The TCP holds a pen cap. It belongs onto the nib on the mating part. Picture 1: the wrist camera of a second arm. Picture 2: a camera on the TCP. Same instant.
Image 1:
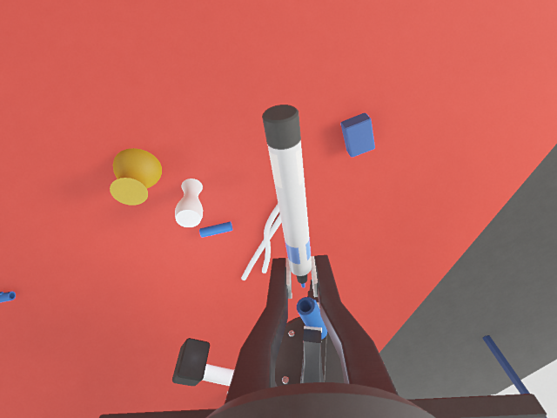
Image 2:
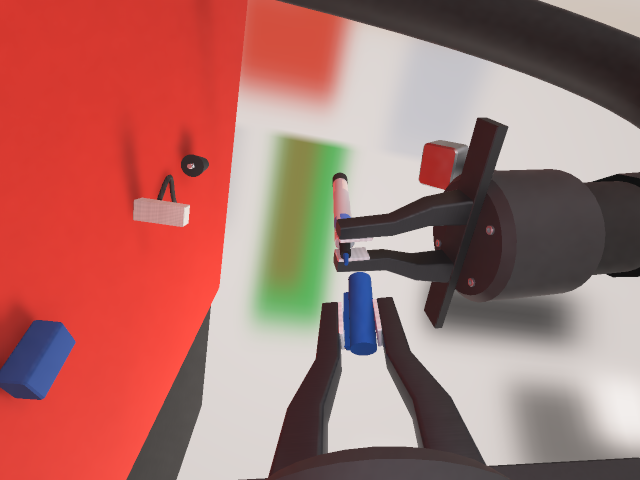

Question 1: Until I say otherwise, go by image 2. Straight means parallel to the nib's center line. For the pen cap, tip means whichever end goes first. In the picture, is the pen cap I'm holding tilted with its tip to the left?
No
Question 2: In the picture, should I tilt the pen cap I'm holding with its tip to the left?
Yes
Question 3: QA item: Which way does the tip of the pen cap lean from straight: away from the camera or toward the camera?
The tip leans 10° toward the camera.
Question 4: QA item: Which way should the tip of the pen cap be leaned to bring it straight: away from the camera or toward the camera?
The tip should be leaned 10° away from the camera.
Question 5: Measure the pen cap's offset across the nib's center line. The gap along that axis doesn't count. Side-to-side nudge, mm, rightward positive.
-6 mm
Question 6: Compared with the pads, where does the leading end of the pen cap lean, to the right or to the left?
right
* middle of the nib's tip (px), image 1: (303,286)
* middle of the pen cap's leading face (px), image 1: (305,305)
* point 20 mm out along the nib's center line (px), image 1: (305,304)
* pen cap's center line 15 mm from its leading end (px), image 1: (311,317)
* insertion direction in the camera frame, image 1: [-0.11, -0.72, -0.69]
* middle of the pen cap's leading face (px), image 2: (359,278)
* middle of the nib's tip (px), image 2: (346,264)
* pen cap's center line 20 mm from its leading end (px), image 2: (361,315)
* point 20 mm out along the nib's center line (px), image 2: (348,292)
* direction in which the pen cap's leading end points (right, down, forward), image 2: [0.02, -0.70, 0.72]
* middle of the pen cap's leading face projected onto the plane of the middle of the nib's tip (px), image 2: (357,264)
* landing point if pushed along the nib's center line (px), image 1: (304,296)
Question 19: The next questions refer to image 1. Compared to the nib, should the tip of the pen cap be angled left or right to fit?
Right.
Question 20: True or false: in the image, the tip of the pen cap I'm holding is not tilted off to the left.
False
